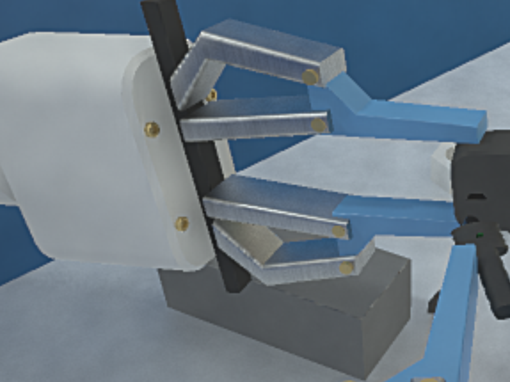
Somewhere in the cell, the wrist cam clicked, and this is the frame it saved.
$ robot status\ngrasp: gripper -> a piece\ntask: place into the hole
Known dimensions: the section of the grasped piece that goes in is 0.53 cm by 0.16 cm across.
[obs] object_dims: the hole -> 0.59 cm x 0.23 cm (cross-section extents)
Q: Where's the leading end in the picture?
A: [469, 216]

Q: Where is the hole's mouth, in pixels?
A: [476, 196]

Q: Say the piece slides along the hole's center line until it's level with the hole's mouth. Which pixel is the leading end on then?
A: [473, 194]

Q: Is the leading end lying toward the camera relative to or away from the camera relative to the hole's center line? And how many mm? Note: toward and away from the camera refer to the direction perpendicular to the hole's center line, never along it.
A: 1 mm toward

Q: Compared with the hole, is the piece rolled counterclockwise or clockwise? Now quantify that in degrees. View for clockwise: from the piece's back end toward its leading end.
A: Unclear from this view: somewhere between 16° clockwise and 12° counterclockwise. I'd look again from closer, or from another side.

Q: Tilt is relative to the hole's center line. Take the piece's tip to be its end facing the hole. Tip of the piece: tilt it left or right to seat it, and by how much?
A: Right by 17°

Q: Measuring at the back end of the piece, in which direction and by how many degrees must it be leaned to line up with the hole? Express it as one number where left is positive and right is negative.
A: +17°

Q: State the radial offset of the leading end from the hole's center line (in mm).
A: 1
